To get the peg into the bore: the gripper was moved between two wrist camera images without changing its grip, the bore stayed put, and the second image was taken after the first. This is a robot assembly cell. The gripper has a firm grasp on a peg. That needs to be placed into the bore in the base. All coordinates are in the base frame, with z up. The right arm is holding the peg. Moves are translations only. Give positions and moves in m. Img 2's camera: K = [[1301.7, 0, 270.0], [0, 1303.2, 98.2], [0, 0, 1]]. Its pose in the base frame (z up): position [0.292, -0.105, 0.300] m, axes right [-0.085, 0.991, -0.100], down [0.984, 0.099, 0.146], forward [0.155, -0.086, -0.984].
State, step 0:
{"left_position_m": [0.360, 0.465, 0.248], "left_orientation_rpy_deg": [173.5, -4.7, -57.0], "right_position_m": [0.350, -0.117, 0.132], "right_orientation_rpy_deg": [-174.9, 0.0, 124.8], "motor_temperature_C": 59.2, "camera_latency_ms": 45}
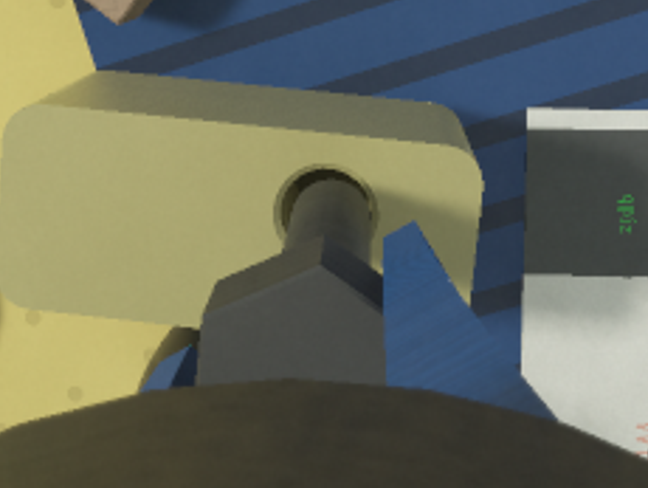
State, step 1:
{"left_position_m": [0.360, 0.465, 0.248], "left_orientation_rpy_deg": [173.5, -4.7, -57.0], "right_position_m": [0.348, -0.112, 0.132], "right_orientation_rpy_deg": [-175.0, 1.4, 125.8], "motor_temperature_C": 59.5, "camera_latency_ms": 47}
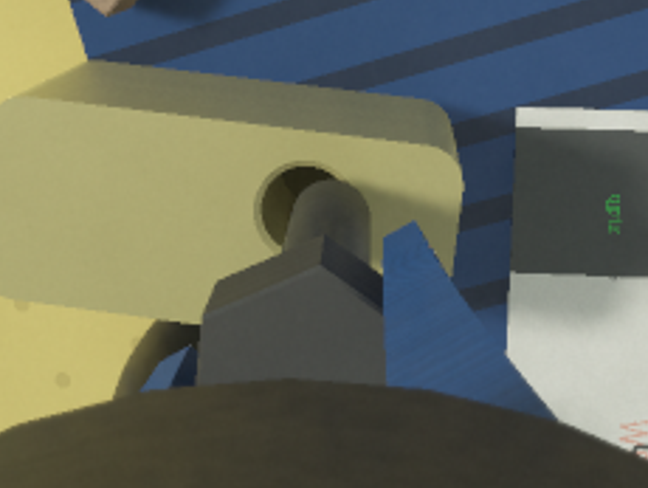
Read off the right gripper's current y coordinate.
-0.112

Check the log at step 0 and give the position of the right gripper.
[0.350, -0.117, 0.132]
